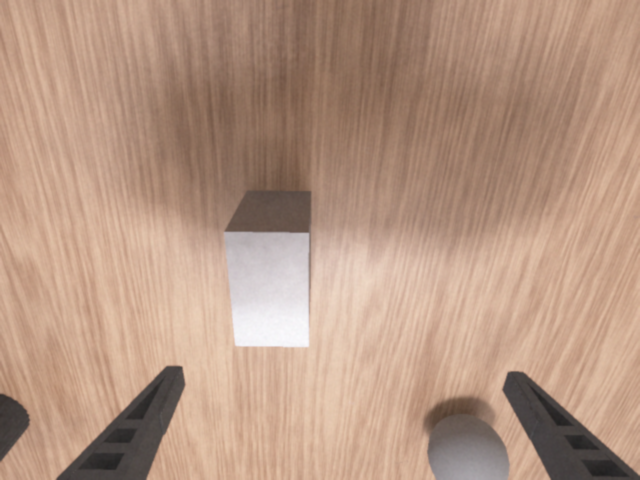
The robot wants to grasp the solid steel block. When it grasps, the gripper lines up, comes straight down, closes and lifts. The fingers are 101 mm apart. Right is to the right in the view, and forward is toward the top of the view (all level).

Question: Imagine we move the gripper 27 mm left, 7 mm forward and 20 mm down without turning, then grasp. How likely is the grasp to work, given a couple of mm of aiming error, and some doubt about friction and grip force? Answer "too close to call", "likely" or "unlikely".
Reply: unlikely

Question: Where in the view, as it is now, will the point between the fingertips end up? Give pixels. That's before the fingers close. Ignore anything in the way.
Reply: (266, 320)
